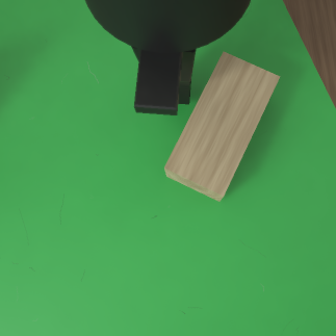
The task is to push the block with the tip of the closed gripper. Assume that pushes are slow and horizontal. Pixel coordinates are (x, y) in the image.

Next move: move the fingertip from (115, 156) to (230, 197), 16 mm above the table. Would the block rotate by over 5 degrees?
Yes

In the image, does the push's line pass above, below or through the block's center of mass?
Below it

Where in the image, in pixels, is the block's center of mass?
(221, 128)

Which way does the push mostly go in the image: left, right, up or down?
right
